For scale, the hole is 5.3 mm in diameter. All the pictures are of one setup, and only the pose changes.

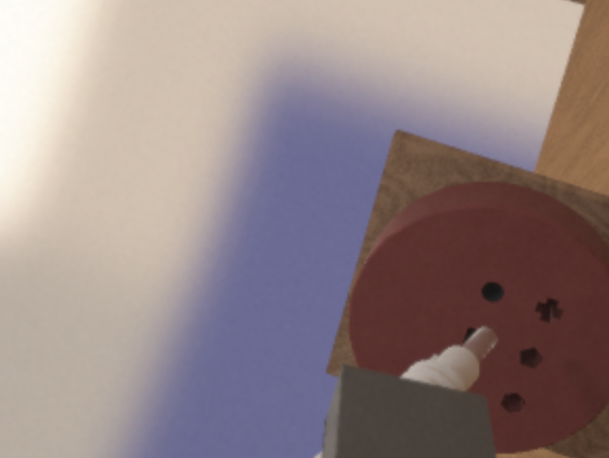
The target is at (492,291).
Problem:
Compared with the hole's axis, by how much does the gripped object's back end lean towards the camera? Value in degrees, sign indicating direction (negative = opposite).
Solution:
+3
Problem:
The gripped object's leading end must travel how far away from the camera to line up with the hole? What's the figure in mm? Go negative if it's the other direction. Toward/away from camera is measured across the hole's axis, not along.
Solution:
+1.6
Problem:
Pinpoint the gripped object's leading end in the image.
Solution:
(486,337)
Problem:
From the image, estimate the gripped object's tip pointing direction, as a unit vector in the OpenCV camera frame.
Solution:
[0.46, -0.23, 0.86]

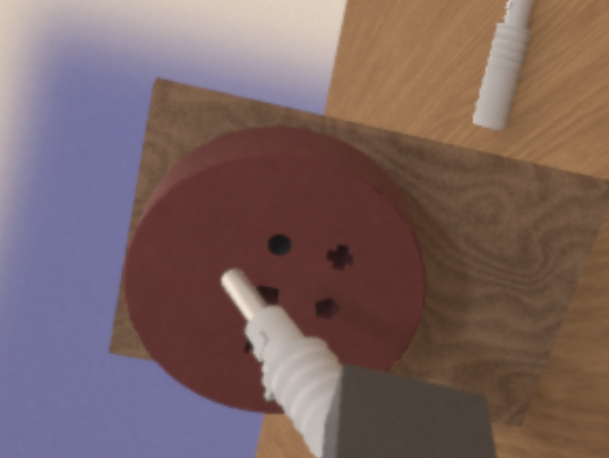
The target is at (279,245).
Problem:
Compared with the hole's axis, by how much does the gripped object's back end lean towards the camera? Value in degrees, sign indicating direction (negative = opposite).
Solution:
-7
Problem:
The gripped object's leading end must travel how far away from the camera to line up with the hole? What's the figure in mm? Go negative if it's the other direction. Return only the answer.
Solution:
+2.0
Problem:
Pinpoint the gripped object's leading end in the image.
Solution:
(232,278)
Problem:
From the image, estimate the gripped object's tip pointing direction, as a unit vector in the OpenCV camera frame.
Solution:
[-0.54, -0.51, 0.67]

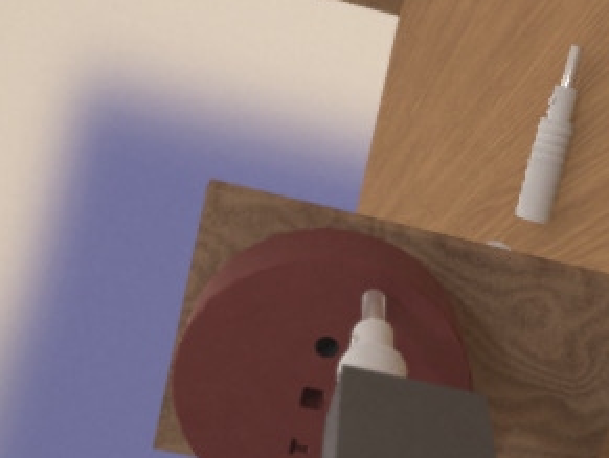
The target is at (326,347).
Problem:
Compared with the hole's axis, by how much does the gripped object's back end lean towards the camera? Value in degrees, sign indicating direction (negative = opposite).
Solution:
-4
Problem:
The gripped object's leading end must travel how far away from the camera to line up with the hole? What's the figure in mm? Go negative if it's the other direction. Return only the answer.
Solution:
+14.0
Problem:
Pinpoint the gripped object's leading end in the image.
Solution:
(373,298)
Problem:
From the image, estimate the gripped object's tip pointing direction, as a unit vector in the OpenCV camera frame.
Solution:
[0.01, -0.39, 0.92]

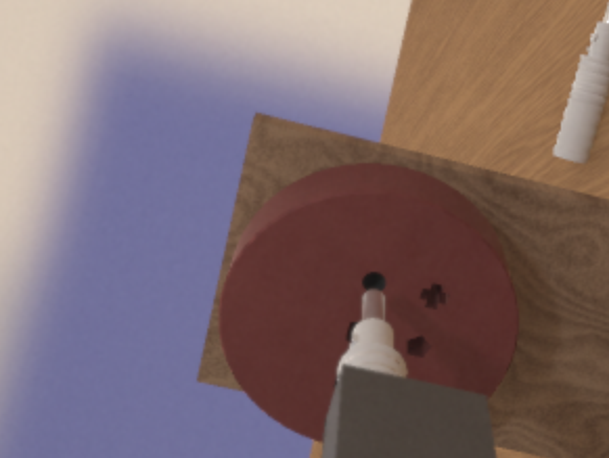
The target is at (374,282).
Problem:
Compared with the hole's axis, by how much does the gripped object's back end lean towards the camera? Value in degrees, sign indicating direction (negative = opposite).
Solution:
0
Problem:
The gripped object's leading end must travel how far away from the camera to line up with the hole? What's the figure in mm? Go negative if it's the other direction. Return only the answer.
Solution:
0.0
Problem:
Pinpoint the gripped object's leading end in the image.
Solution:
(373,298)
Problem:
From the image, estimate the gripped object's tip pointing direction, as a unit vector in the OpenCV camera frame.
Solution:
[0.01, -0.39, 0.92]

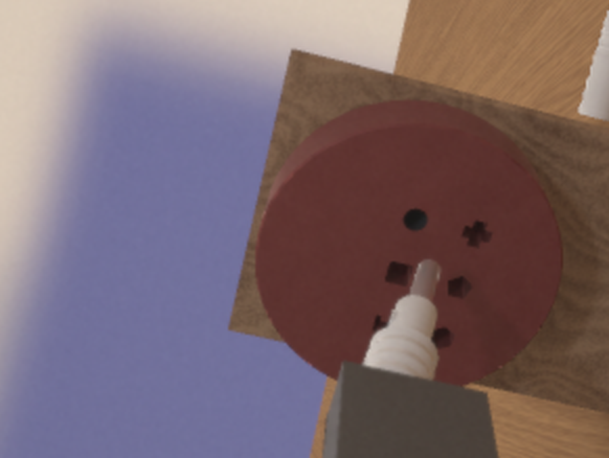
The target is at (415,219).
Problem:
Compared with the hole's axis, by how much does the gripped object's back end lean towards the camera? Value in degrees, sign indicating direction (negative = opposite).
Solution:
-6
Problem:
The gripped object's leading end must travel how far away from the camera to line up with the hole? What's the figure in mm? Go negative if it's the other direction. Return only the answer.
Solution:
-6.8
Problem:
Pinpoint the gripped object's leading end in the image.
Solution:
(429,268)
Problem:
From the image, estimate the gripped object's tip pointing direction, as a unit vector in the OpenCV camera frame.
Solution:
[0.23, -0.50, 0.84]

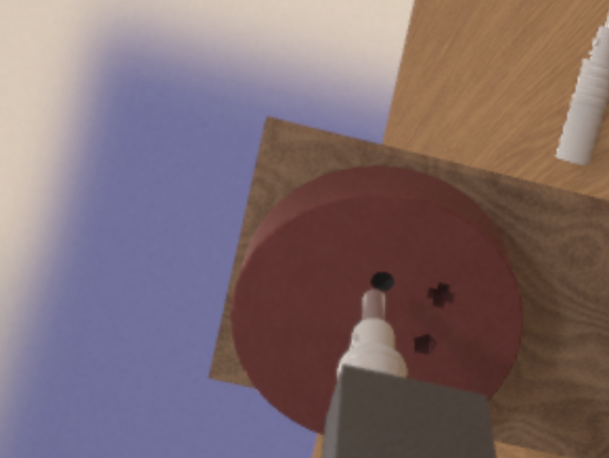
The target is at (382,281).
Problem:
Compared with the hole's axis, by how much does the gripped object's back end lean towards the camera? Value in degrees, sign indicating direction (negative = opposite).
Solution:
0
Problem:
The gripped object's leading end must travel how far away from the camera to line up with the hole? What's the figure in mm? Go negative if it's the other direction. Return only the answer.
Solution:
+2.5
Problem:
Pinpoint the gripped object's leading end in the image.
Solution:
(374,298)
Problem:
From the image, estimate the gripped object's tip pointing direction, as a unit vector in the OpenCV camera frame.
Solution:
[0.01, -0.39, 0.92]

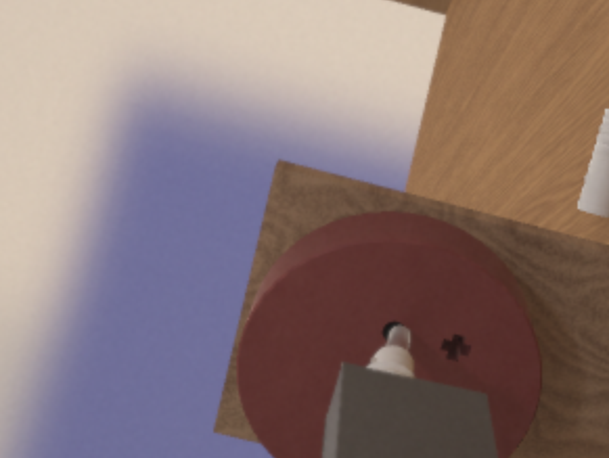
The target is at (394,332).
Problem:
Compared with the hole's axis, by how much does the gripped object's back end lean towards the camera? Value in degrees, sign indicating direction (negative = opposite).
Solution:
+5
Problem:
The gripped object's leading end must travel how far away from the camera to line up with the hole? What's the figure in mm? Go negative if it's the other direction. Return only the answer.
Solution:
-0.2
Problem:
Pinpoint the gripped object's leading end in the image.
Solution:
(400,335)
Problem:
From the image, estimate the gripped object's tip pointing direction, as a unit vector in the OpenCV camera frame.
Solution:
[0.12, -0.23, 0.96]

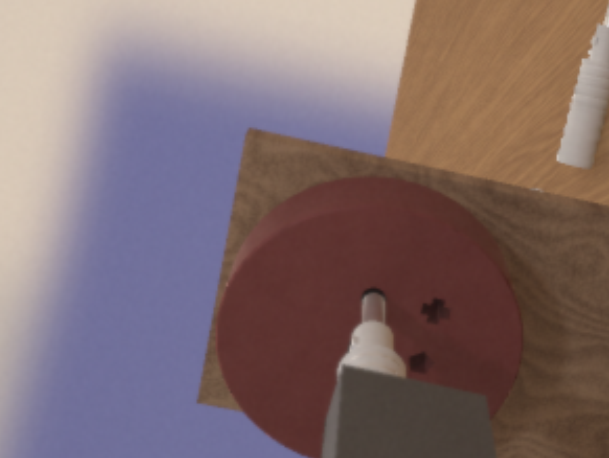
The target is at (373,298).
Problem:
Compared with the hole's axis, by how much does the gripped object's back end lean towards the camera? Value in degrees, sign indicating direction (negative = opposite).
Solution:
0
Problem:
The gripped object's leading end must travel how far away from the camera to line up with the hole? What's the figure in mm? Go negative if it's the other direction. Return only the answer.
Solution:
0.0
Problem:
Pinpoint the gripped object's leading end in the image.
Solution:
(373,302)
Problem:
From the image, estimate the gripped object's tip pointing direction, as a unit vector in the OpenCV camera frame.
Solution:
[0.01, -0.37, 0.93]
